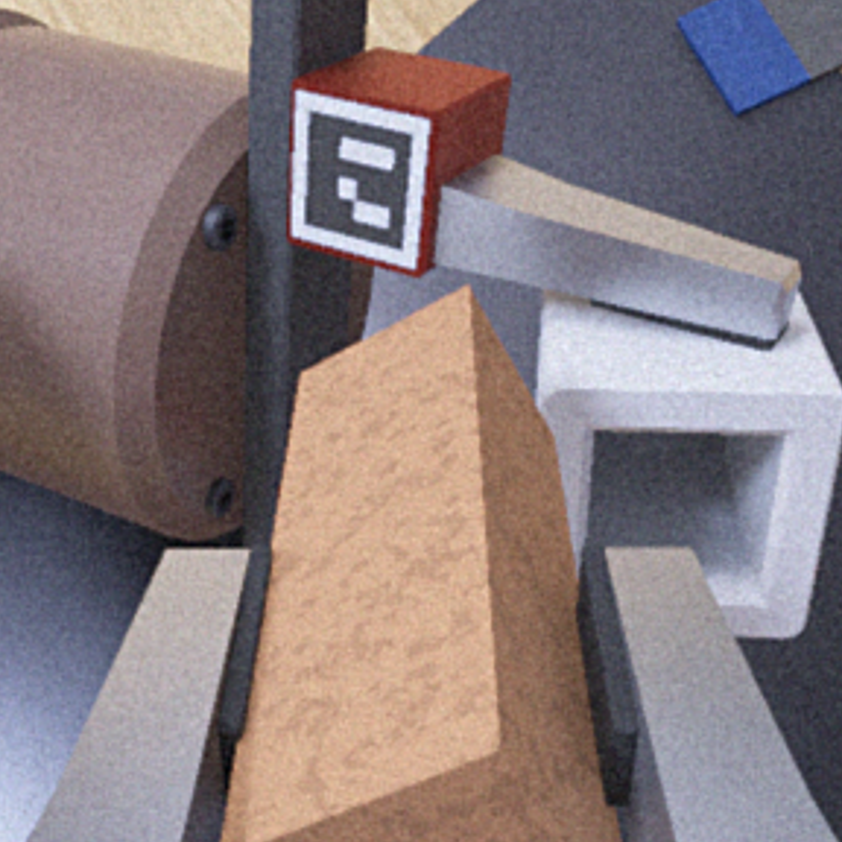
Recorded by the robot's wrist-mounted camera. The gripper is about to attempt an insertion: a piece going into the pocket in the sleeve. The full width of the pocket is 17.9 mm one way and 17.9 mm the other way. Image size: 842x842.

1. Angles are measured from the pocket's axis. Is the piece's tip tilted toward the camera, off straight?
Yes.

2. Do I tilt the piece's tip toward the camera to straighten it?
No.

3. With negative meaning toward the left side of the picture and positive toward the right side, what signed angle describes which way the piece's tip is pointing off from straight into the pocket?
-4.2°

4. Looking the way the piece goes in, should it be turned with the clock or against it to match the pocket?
With it

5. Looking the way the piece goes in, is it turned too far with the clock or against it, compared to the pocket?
Against it

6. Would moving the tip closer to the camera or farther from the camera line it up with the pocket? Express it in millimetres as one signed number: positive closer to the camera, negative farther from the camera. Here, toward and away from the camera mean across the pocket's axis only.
-18.0

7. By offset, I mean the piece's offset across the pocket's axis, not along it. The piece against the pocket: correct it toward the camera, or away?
away

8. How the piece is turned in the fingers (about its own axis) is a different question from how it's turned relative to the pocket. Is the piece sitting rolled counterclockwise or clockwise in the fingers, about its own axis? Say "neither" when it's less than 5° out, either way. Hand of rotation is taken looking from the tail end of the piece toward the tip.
Counterclockwise
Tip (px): (429, 404)
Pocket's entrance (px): (679, 518)
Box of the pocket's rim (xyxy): [581, 434, 787, 598]
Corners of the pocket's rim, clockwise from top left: (594, 434), (787, 439), (759, 598), (581, 590)
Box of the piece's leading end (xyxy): [301, 283, 554, 512]
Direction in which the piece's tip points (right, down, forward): [0.05, -0.59, 0.80]
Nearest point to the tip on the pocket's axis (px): (688, 570)
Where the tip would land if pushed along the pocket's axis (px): (436, 361)
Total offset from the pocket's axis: 29.0 mm
